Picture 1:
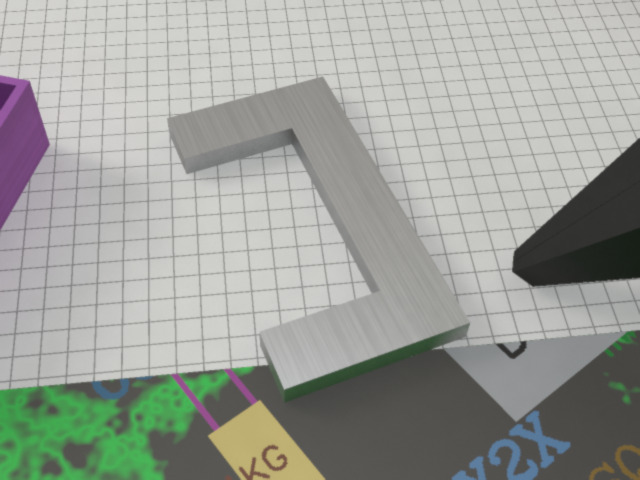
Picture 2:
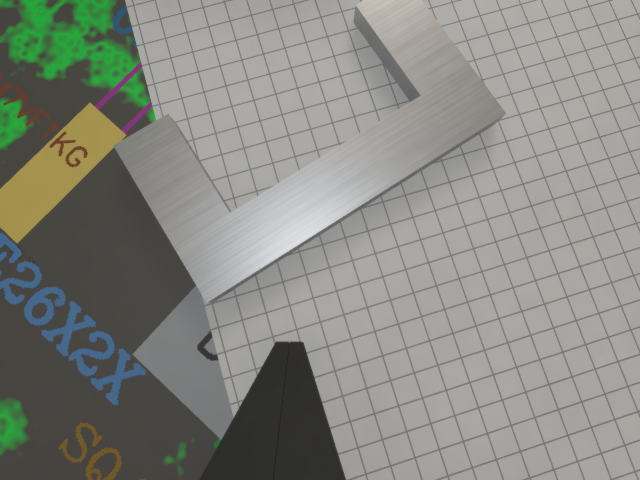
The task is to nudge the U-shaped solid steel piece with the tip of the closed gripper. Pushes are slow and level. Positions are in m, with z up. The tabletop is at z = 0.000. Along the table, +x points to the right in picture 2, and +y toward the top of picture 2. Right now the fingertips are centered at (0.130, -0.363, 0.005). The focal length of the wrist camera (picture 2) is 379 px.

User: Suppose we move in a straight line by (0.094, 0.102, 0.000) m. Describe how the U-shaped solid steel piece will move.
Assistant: It slides along with almost no turn.

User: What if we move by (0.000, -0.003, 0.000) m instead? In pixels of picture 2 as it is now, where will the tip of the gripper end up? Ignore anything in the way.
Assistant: (290, 357)

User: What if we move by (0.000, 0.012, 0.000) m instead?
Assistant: (290, 319)

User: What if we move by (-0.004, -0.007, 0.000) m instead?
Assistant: (280, 368)

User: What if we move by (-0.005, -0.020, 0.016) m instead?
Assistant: (272, 417)
